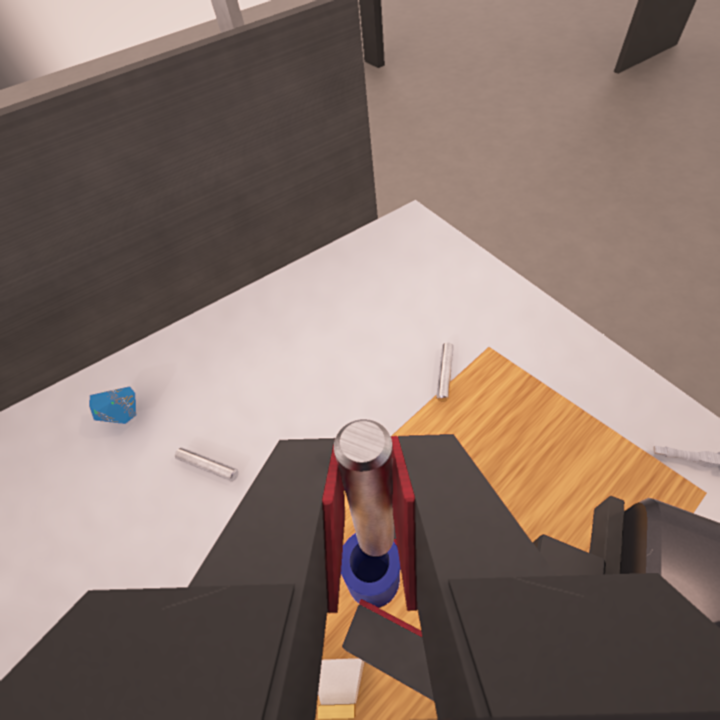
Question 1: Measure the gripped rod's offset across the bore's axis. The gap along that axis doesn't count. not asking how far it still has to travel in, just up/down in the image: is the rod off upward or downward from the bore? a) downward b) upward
b
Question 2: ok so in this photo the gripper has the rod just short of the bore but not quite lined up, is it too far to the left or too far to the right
too far to the right
